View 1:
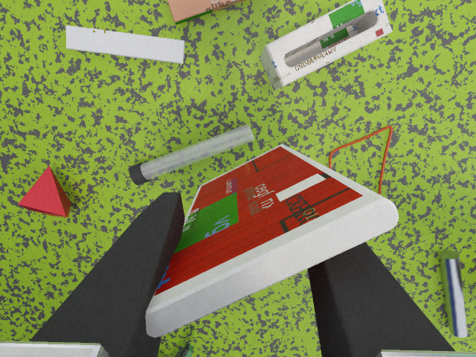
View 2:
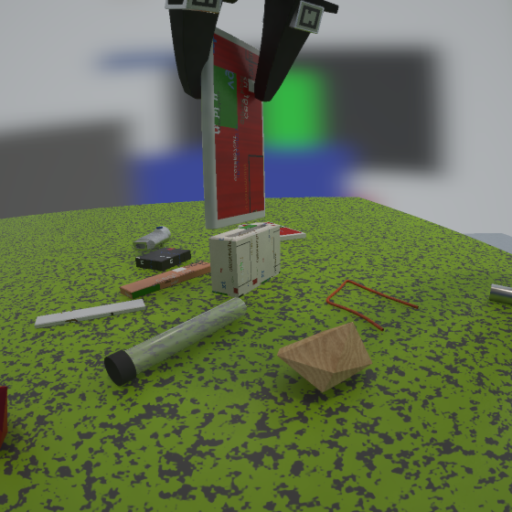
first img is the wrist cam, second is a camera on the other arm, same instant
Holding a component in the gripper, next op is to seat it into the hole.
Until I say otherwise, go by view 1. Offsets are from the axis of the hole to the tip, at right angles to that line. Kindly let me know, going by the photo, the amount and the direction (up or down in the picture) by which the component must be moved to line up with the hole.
Up, 75.8 mm

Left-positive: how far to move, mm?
-52.8 mm

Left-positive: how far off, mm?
52.8 mm

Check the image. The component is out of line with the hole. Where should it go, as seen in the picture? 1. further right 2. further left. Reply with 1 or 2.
1

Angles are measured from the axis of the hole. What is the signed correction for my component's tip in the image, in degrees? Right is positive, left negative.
1.5°

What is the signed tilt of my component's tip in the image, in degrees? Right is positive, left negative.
-1.5°

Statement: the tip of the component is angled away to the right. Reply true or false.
false

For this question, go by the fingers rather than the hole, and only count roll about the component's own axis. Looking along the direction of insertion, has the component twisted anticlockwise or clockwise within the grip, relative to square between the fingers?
anticlockwise

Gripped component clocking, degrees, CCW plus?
+27.7°
